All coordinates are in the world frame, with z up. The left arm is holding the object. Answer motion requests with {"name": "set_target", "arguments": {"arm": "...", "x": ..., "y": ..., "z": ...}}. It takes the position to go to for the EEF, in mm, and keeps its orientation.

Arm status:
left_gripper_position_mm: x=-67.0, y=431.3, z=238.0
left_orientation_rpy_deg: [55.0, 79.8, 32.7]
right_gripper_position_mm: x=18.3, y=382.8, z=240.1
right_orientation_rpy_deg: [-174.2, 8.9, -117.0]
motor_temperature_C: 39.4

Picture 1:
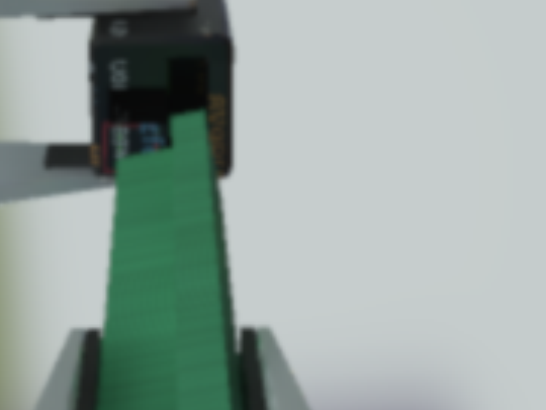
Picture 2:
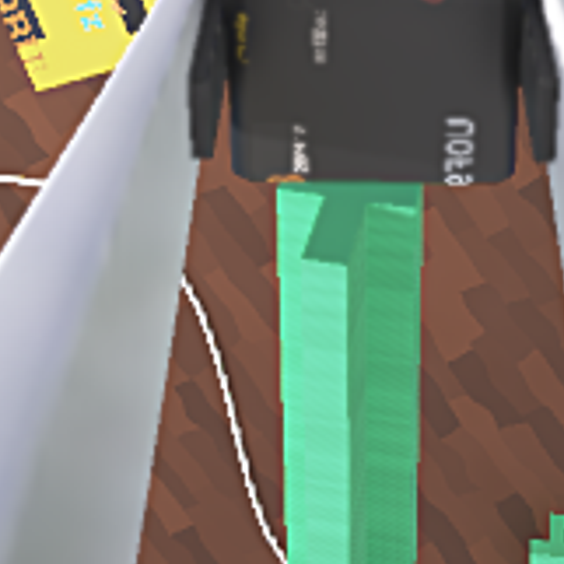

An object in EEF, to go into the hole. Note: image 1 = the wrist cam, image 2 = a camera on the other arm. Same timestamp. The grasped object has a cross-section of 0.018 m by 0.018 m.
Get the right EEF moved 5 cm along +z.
{"name": "set_target", "arguments": {"arm": "right", "x": 18.3, "y": 382.8, "z": 290.1}}
